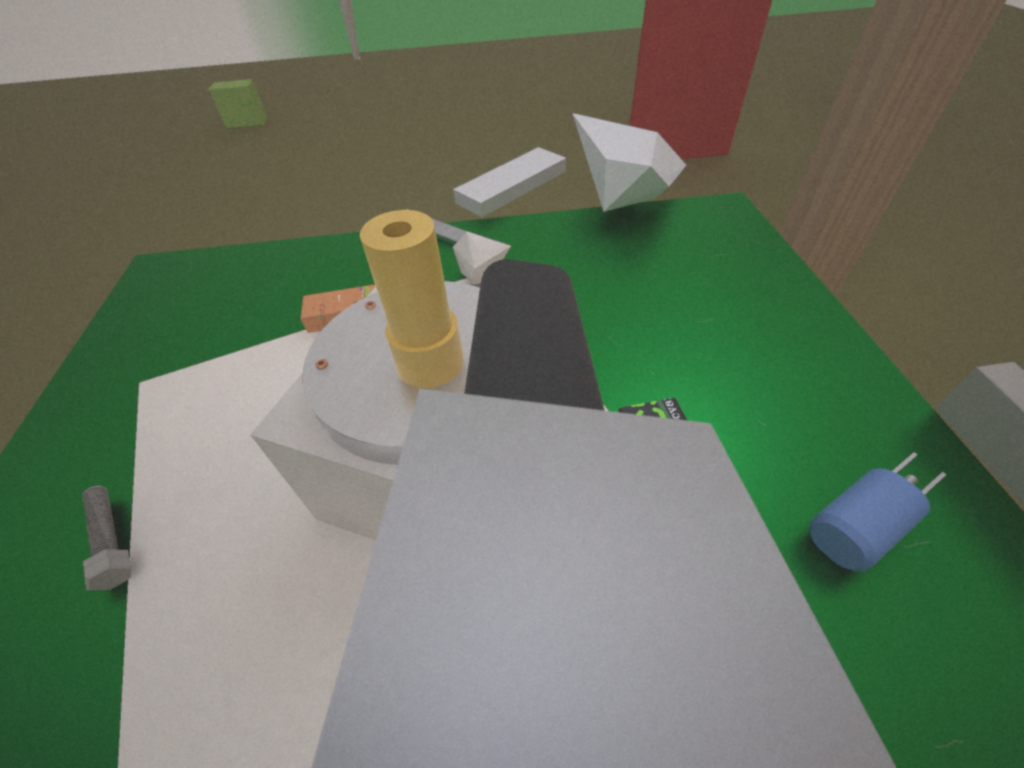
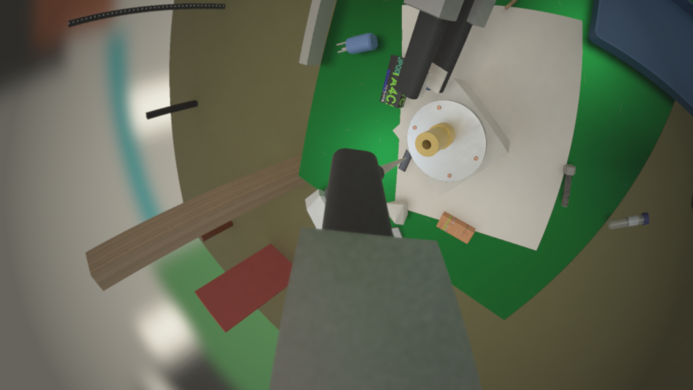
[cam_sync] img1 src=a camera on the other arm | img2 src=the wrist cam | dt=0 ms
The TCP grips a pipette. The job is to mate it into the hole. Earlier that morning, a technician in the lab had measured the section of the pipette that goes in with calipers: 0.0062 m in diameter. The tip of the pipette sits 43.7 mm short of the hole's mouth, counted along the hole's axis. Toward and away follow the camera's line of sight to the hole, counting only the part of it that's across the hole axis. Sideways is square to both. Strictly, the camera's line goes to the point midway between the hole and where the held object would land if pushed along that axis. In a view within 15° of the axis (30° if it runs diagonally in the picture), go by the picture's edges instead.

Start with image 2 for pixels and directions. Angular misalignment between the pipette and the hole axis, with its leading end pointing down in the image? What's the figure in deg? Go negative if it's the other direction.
2
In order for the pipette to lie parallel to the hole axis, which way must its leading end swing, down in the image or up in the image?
up
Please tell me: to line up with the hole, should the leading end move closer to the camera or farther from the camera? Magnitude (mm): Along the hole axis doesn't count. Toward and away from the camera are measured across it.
closer, 1.5 mm
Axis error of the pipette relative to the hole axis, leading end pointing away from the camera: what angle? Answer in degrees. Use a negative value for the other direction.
-1
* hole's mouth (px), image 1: x=397, y=229
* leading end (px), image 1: x=357, y=58
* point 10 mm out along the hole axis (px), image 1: x=389, y=197
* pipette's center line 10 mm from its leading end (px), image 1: x=346, y=5
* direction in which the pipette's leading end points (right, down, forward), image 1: [0.01, 0.66, 0.75]
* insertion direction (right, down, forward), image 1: [0.05, 0.66, 0.75]
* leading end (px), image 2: x=405, y=158
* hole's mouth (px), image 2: x=426, y=144
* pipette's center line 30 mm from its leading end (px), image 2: x=384, y=168
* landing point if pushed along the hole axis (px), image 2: x=425, y=146
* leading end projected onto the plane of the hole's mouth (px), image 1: x=398, y=226
